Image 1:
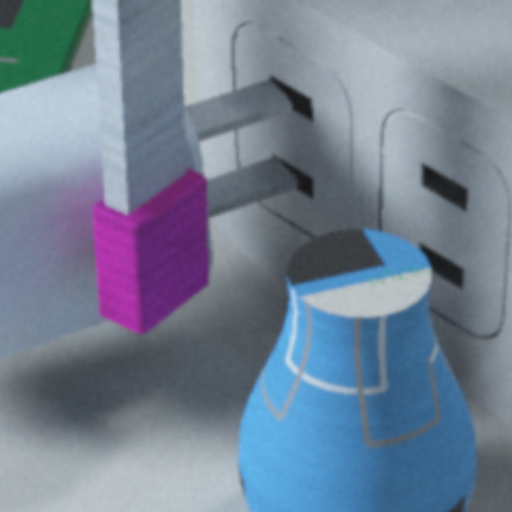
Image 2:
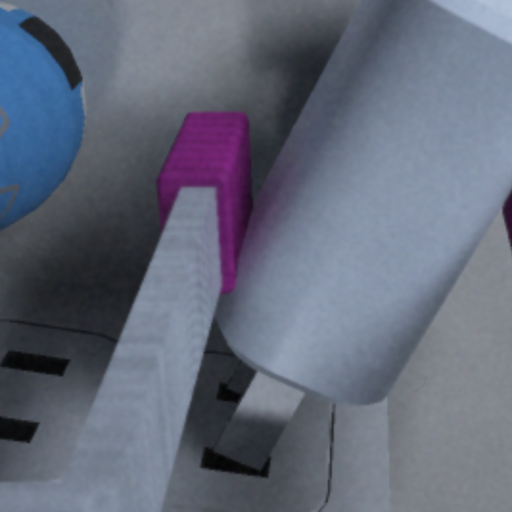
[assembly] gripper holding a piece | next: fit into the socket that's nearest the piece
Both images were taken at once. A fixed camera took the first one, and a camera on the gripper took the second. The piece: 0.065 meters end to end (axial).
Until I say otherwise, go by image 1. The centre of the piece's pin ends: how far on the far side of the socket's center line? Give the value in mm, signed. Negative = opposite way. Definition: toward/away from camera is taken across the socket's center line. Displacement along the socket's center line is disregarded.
-1
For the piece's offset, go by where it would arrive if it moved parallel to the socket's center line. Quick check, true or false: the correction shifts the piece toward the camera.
False
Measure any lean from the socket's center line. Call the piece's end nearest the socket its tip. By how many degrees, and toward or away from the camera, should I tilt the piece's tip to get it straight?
15 degrees, away from the camera.
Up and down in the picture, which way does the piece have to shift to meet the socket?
Down
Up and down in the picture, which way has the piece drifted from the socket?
Up
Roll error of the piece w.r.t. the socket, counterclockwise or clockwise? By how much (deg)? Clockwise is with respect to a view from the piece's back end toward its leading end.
0°
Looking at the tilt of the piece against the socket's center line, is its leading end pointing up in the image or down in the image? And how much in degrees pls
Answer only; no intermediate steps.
9° down
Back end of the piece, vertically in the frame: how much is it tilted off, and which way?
9°, up
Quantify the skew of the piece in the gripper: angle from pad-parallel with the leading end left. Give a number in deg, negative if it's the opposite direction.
-28
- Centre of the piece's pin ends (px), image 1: (285, 133)
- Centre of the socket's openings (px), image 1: (292, 138)
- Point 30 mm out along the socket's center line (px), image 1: (131, 225)
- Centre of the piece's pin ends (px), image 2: (242, 426)
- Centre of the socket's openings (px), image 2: (242, 427)
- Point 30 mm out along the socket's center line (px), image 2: (278, 225)
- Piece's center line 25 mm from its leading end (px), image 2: (330, 269)
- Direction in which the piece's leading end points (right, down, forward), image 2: [-0.46, 0.86, 0.21]
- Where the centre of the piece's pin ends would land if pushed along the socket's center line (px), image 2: (240, 434)
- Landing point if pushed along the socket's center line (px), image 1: (292, 129)
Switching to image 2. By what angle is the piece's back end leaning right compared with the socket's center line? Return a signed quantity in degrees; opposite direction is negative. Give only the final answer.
17
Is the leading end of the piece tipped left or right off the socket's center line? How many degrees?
17° left
